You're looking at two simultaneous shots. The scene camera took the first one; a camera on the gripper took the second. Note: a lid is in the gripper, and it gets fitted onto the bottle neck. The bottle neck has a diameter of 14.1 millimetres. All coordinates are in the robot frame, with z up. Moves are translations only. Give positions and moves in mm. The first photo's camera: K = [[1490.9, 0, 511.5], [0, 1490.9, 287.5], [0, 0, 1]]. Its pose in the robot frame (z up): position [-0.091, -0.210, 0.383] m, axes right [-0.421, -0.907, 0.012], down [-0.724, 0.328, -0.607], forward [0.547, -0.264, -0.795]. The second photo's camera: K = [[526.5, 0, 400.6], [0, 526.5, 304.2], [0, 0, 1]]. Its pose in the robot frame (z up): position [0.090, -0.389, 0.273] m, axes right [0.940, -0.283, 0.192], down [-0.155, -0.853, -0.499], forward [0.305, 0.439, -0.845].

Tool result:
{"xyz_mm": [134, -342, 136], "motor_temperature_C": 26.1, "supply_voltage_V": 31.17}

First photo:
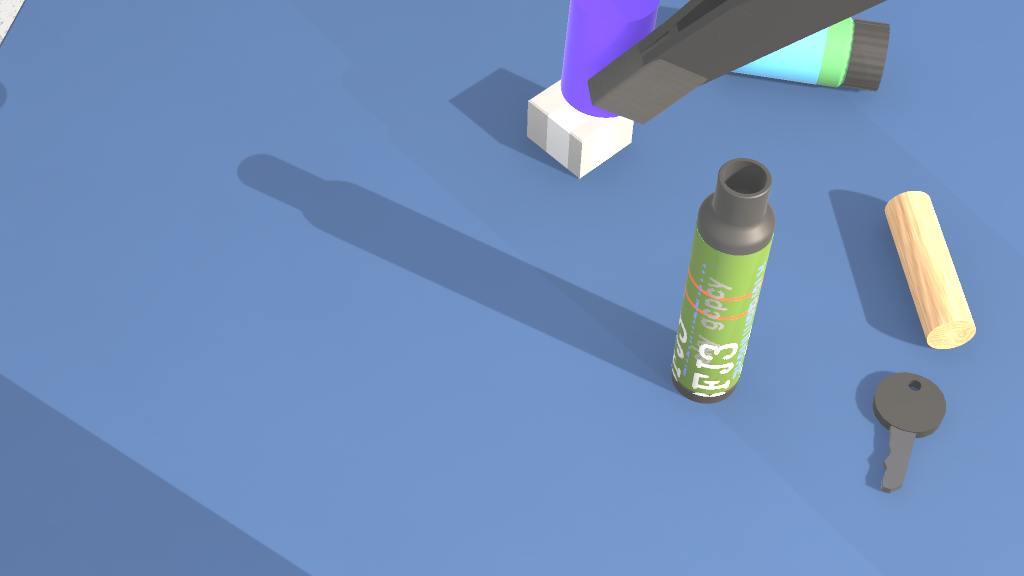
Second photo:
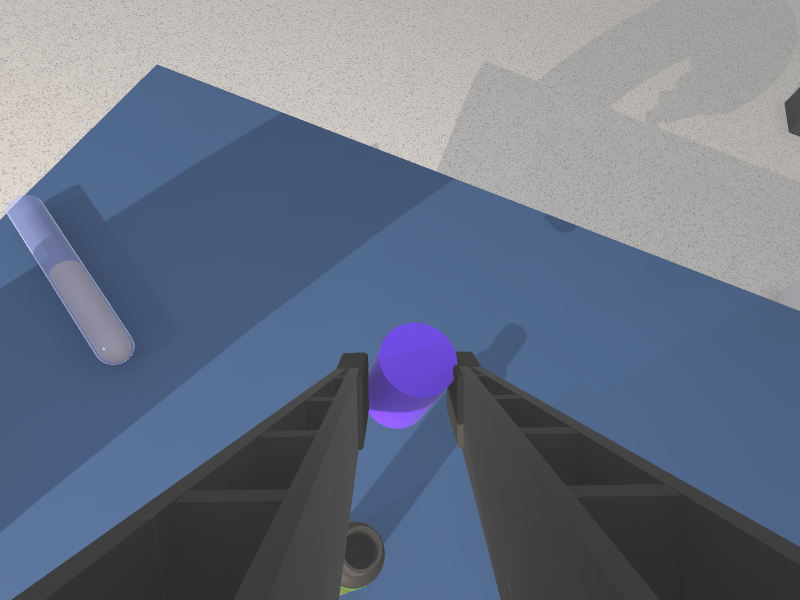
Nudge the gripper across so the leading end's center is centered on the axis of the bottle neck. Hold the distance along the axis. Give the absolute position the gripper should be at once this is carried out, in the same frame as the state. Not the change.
[118, -378, 136]
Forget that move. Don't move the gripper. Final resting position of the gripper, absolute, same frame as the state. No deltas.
[134, -342, 136]
